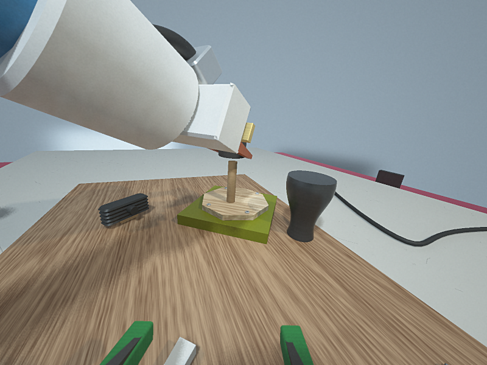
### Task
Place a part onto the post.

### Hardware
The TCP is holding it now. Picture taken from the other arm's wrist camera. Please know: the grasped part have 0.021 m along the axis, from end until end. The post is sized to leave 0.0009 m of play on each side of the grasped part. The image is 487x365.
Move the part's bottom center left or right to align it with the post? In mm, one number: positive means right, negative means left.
1.5
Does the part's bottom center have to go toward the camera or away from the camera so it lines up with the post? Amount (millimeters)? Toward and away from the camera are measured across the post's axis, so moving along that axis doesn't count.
Can't tell exactly from this view: probably between 13.0 mm toward and 12.0 mm away. I'd look again from closer, or from another side.
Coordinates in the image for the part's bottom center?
(232, 155)
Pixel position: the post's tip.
(232, 161)
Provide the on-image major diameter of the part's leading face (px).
27 px
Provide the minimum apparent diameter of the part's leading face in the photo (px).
5 px
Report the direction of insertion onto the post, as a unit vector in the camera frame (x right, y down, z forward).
[-0.08, 0.94, 0.32]
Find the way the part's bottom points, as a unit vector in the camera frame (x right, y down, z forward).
[-0.08, 0.94, 0.32]
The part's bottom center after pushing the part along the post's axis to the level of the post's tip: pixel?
(231, 161)
